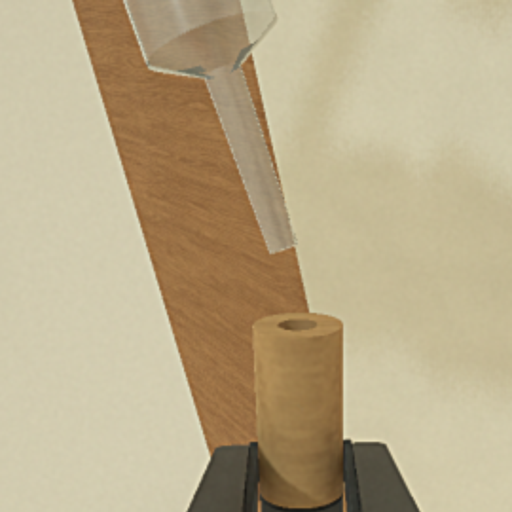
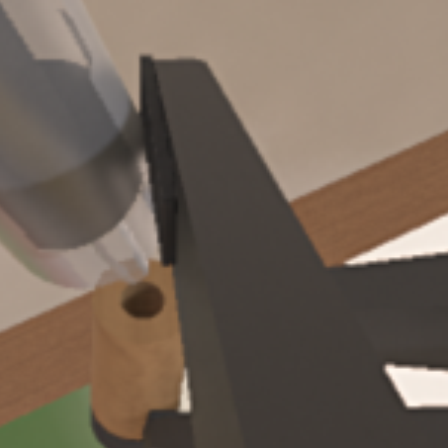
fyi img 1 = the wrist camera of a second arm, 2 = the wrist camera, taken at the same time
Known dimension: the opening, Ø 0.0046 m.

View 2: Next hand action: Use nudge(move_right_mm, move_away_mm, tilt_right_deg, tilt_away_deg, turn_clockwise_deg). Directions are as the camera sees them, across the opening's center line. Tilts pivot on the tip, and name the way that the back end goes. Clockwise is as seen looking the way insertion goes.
nudge(1.2, 1.5, 11, 20, 0)
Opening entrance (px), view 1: [297, 324]
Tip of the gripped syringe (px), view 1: [284, 249]
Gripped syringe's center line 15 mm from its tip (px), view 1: [237, 114]
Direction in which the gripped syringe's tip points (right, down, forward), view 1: [0.33, 0.93, 0.17]
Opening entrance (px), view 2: [142, 300]
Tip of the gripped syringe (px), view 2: [132, 266]
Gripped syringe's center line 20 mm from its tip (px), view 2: [90, 209]
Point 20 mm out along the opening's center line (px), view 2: [150, 182]
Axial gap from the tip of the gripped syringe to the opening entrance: 8.2 mm
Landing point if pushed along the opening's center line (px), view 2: [129, 311]
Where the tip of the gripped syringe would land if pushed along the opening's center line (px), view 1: [286, 321]

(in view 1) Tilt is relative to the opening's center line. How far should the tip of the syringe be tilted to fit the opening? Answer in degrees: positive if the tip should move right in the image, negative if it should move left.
-18°

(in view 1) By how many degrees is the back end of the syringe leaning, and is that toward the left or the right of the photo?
18°, toward the left.
